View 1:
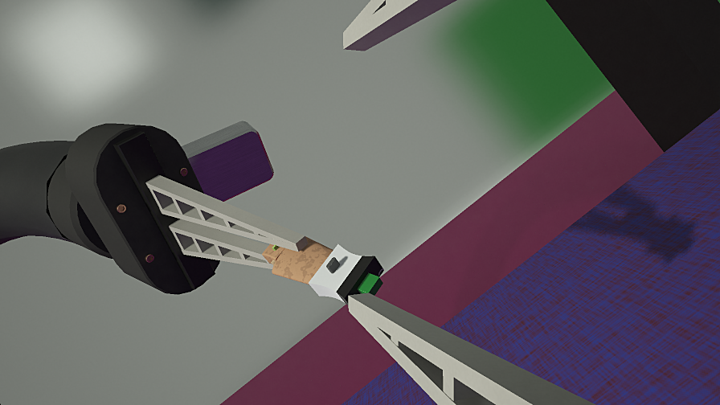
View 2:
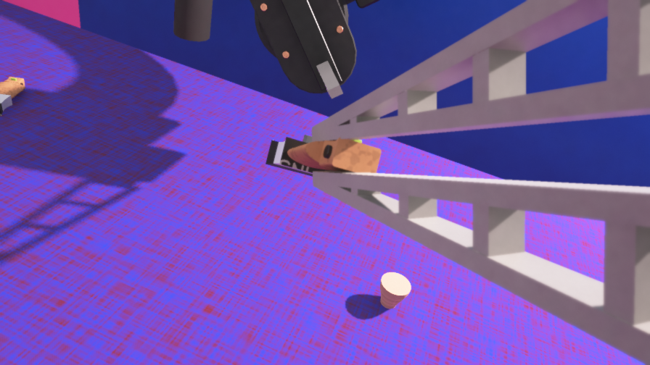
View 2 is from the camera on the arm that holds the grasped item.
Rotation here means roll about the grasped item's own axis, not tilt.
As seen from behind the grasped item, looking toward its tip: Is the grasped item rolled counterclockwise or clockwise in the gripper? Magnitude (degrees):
clockwise, 15.9 degrees
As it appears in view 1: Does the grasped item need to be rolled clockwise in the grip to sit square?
yes
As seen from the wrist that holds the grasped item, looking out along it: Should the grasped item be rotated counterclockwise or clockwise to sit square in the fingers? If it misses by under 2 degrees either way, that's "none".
counterclockwise
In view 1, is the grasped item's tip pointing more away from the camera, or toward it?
toward
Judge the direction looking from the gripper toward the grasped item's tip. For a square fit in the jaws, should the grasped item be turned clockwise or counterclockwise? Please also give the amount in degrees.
counterclockwise, 15.9 degrees
